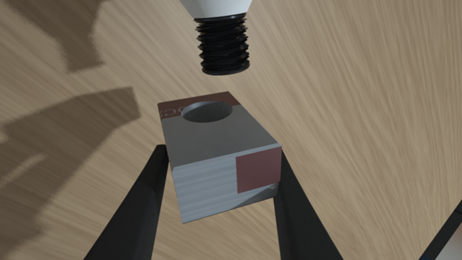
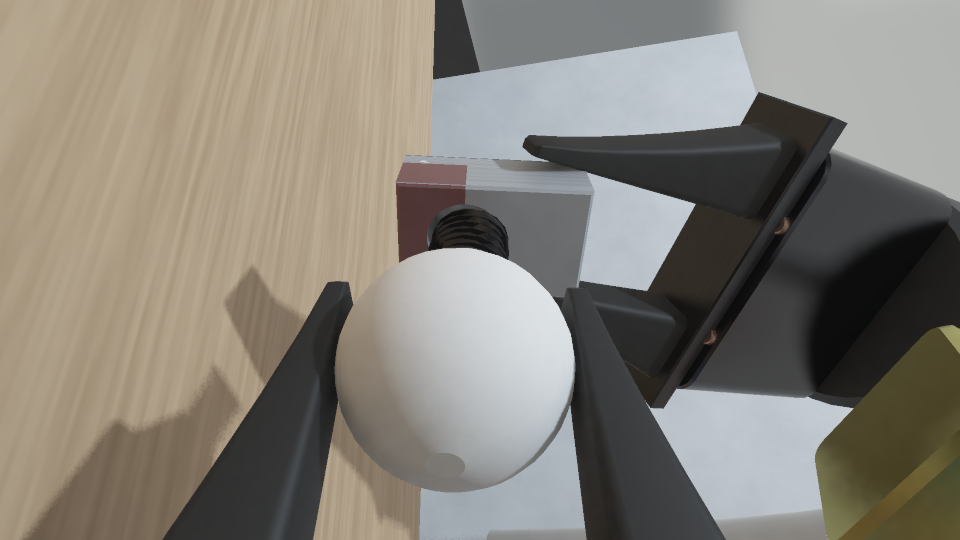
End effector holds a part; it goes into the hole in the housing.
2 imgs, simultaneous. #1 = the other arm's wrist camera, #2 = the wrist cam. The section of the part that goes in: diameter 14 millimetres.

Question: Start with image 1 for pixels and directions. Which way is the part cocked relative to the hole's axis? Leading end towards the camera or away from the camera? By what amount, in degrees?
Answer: Towards, 1 deg
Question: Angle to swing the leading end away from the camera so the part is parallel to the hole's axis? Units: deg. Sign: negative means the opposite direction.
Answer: +1
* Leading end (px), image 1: (225, 68)
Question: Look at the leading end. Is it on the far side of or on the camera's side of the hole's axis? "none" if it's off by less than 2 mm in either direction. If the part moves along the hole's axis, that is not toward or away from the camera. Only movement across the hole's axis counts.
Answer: none
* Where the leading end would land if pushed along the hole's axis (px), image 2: (471, 211)
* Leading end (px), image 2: (470, 240)
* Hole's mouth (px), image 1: (207, 110)
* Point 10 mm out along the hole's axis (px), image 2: (462, 263)
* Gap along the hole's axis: 12.2 mm
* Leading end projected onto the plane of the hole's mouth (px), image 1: (228, 108)
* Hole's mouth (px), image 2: (464, 238)
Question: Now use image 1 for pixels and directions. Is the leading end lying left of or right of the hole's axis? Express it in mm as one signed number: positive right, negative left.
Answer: +6.4
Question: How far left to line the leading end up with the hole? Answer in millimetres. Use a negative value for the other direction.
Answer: +6.4
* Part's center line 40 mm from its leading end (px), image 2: (450, 414)
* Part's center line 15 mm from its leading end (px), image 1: (219, 9)
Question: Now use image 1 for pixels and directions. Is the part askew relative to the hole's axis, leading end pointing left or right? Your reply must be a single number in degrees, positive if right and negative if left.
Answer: +3
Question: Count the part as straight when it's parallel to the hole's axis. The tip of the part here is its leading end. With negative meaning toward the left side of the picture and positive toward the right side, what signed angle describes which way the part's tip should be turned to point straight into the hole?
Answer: -3°
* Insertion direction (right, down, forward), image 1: [0.05, 0.87, 0.48]
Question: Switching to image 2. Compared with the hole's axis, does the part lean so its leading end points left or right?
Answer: Right
